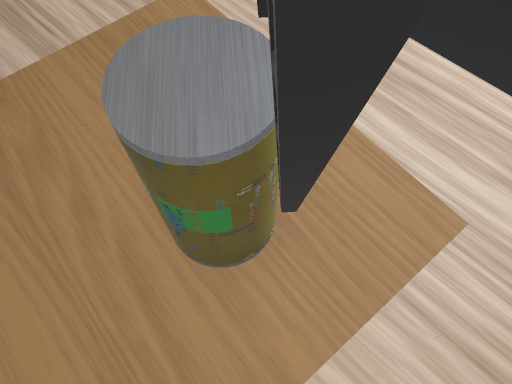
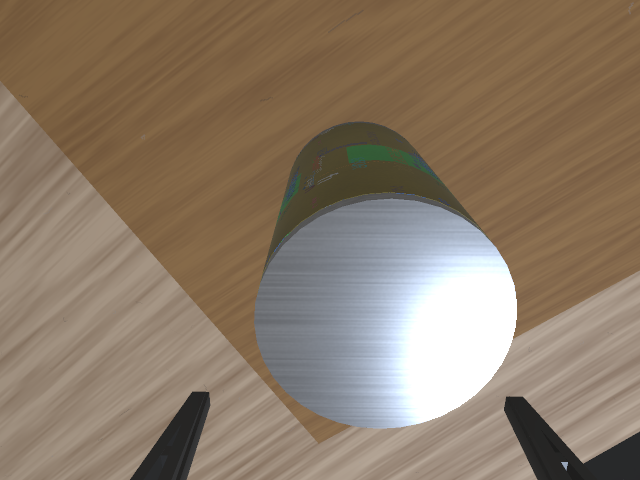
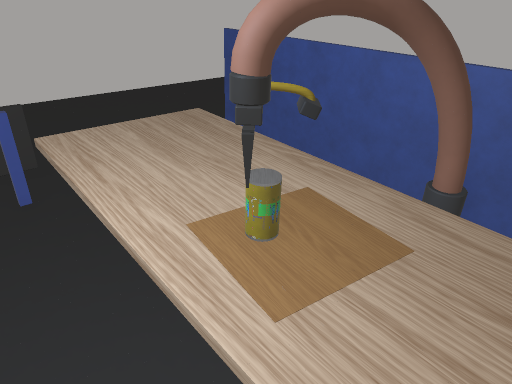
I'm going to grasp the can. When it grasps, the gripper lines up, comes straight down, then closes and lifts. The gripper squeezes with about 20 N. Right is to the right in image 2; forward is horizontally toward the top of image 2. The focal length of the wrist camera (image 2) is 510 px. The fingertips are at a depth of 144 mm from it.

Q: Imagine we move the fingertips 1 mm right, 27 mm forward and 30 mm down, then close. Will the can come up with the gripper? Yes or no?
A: Yes

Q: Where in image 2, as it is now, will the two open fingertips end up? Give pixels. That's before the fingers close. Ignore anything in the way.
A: (226, 268) and (488, 272)

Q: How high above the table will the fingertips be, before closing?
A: 87 mm
